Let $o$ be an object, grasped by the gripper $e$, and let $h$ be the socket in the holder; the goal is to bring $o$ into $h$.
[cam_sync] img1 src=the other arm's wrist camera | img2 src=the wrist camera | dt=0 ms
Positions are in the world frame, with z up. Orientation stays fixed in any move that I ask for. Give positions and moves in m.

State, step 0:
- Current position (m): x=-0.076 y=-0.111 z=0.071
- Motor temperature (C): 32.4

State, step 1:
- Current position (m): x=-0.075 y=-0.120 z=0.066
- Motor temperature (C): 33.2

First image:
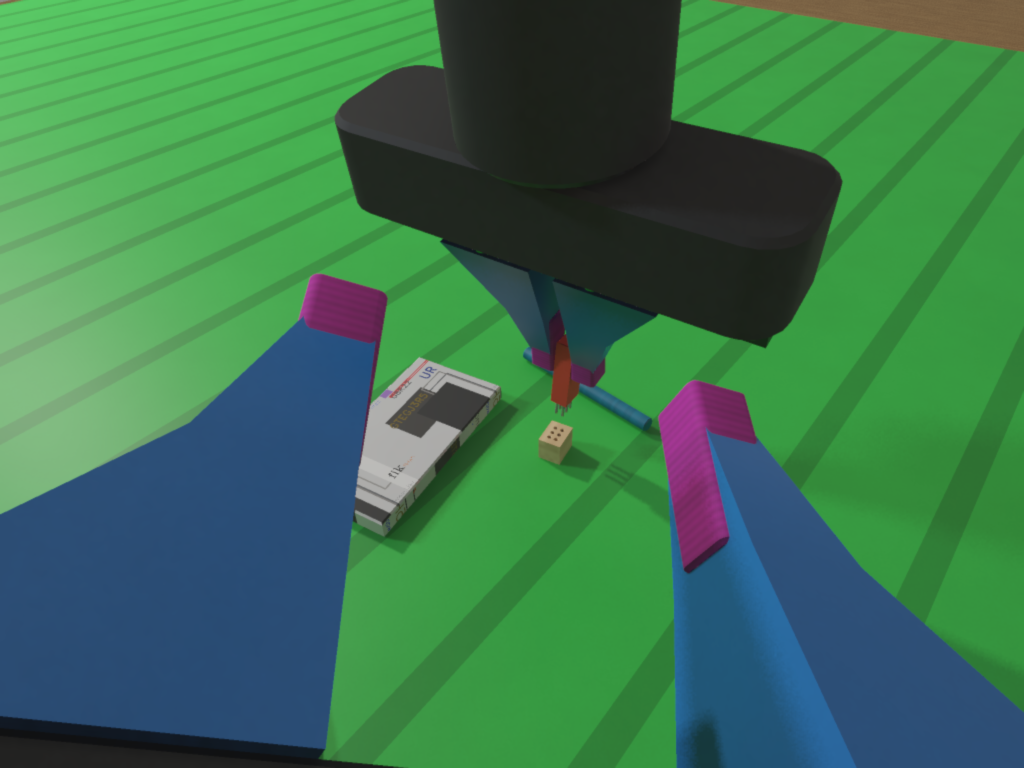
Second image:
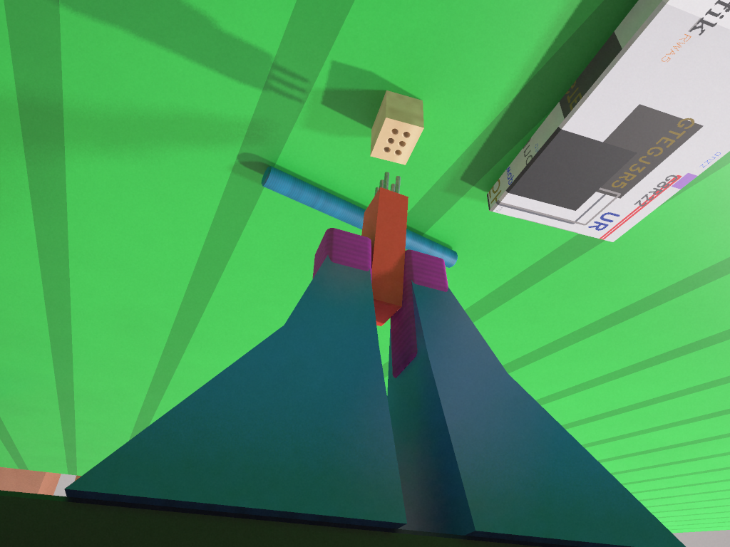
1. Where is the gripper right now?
x=-0.075 y=-0.120 z=0.066

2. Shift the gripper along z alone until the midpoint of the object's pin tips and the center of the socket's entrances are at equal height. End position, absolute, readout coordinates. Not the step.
x=-0.075 y=-0.120 z=0.059

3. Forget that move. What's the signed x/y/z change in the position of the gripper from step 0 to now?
x=0.001 y=-0.009 z=-0.005
